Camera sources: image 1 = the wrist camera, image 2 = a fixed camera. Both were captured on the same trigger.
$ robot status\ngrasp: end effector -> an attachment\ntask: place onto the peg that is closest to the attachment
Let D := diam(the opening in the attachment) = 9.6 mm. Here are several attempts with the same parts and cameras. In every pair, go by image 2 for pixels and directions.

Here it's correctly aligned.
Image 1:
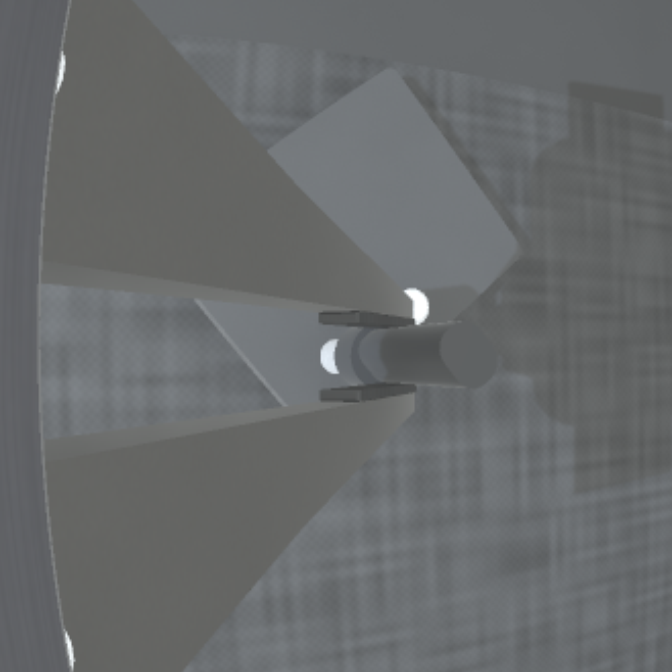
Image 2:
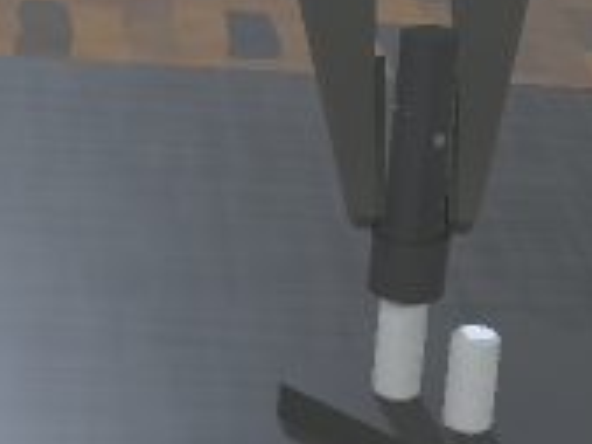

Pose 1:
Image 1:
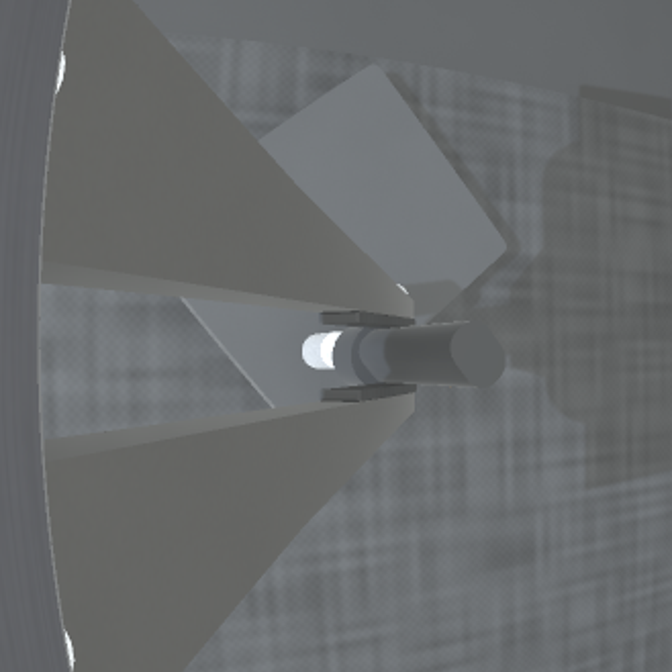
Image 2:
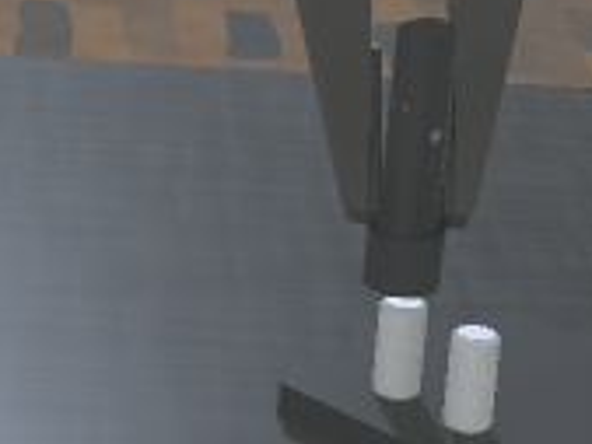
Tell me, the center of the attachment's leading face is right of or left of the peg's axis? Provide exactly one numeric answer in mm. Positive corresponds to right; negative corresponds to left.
-1.0

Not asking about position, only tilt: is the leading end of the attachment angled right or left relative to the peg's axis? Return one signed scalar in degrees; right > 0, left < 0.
-1

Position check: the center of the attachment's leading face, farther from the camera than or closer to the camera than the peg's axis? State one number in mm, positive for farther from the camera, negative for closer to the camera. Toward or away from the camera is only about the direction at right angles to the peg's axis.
-3.7

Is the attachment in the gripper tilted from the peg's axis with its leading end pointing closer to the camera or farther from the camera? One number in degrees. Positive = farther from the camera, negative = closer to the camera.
3

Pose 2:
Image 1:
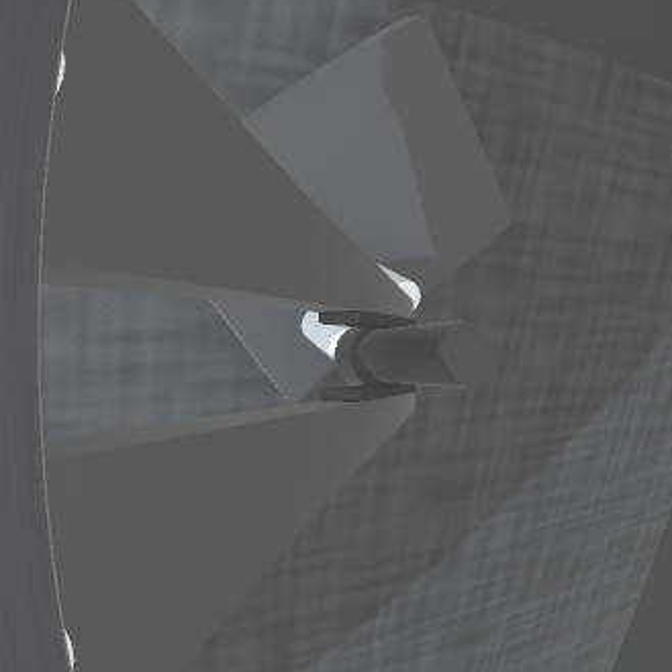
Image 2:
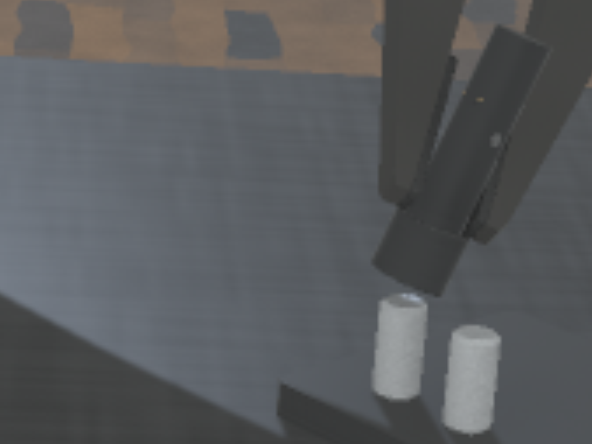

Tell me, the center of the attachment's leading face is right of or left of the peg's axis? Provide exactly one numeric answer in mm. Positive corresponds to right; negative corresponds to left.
-0.1

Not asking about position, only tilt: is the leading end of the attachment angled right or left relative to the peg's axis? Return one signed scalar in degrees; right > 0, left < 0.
-20

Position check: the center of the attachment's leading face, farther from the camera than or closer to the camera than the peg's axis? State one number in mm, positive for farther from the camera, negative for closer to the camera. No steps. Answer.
-1.6

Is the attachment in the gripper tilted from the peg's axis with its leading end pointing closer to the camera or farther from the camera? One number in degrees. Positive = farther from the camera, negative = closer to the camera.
-12
